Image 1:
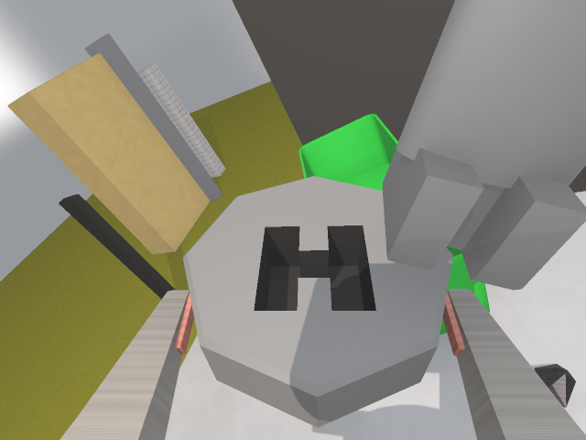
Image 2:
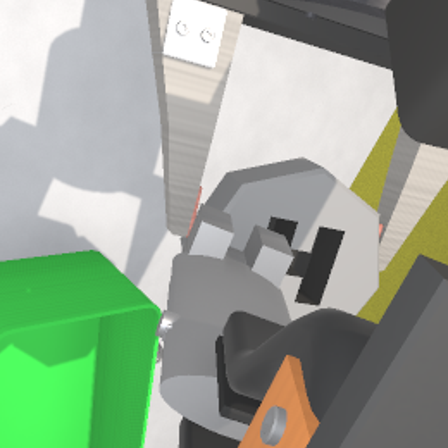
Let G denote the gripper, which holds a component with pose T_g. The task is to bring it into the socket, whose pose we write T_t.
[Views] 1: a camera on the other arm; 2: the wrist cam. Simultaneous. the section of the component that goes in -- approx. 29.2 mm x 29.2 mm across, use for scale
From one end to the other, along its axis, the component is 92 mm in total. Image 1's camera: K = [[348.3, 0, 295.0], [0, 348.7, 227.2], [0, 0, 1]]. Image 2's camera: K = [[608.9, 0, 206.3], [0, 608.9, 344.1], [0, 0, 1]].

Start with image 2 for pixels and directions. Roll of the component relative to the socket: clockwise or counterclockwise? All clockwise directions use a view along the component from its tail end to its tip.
clockwise

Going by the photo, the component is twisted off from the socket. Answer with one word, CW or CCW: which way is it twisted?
CW

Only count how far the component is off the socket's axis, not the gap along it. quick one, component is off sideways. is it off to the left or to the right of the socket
to the left

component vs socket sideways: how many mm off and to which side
30 mm, left

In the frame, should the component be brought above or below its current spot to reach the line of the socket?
Below

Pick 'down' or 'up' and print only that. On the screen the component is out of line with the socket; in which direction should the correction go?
down

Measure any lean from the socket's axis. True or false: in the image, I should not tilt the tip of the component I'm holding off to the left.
False

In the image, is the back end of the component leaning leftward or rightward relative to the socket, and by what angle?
Leftward, 13°
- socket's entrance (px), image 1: (313, 263)
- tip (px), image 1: (440, 233)
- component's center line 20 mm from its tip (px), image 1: (482, 163)
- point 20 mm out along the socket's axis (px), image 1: (312, 208)
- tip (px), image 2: (225, 258)
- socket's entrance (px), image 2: (296, 263)
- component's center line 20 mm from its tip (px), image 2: (228, 280)
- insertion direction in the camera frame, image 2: [-0.24, -0.45, 0.86]
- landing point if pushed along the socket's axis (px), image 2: (217, 247)
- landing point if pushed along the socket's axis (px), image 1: (429, 264)

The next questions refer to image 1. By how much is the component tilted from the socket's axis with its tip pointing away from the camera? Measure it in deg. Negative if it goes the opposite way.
-6

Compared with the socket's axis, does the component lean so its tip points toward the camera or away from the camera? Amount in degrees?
toward, 6°
